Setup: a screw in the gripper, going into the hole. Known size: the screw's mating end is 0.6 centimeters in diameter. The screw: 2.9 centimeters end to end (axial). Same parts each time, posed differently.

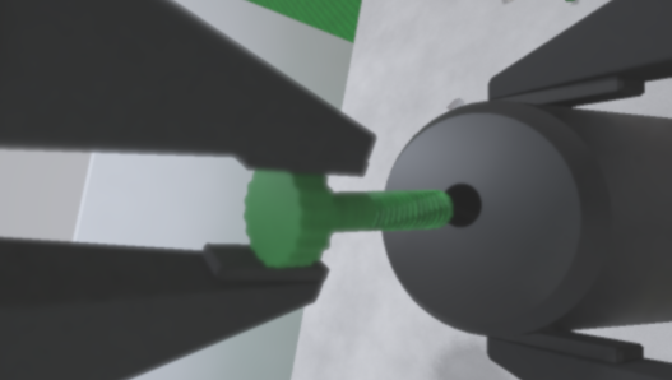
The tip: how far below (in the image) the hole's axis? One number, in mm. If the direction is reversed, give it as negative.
1
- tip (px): x=436, y=209
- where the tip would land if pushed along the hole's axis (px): x=449, y=209

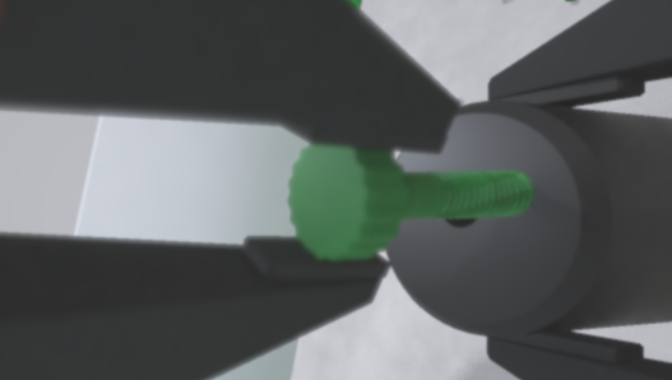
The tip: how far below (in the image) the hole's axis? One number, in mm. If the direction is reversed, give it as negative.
-2
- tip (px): x=512, y=193
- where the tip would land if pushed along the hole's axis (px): x=525, y=193

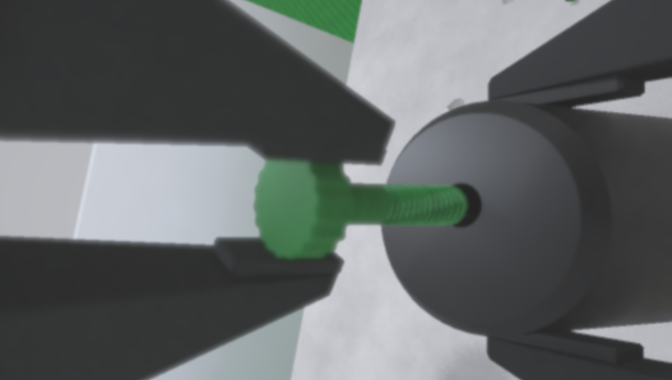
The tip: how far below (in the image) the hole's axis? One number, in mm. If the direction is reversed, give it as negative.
0
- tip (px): x=449, y=205
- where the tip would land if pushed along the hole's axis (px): x=461, y=205
